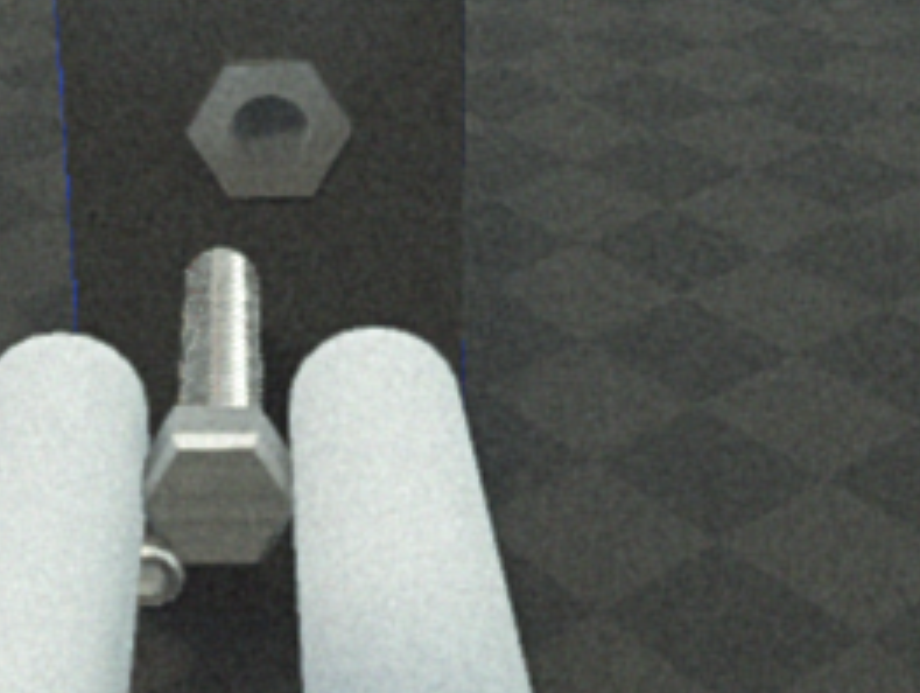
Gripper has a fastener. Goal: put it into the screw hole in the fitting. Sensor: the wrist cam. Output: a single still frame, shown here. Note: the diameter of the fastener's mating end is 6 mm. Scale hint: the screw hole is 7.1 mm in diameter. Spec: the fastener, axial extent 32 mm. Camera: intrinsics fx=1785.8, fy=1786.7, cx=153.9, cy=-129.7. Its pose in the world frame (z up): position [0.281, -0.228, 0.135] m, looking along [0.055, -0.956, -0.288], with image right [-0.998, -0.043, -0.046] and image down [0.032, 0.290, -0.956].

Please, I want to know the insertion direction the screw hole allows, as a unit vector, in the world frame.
[0.00, -1.00, 0.00]

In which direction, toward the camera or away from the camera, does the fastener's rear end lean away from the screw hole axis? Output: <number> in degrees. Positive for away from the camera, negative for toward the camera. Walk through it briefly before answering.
If it were straight, the fastener would be seen about 30° from end-on
It's seen about 26° from end-on
Its rear end leans 30 - 26 = 4° toward the camera, so its leading end points away from the camera
=> -4

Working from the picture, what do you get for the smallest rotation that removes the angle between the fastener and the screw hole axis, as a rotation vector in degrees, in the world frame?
[-4, 0, 0]

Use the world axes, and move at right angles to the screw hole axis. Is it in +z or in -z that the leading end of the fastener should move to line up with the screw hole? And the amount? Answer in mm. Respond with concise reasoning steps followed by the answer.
Move right ≈ 4.2 mm, along [-1.00, 0.00, -0.02]
Move away from the camera ≈ -5.7 mm, along [0.02, 0.00, -1.00]
z: 4.2 × -0.02 + -5.7 × -1.0 = 5.6 mm
=> +z, 5.6 mm

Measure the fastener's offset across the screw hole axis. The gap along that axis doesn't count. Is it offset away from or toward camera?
Away

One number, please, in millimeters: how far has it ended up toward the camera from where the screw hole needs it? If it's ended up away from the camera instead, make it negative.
-5.7 mm

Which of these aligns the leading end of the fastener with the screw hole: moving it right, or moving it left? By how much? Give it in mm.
right, 4.2 mm

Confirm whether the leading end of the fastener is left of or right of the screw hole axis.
left
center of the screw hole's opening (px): (269, 131)
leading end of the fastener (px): (221, 281)
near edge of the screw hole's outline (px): (268, 95)
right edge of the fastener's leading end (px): (257, 281)
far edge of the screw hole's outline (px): (269, 168)
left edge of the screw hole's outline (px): (229, 132)
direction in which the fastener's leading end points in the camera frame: [0.04, -0.23, 0.97]
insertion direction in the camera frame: [0.04, -0.29, 0.96]

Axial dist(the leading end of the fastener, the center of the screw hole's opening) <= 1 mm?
no
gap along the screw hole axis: 16.0 mm
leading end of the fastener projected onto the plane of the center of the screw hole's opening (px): (222, 190)
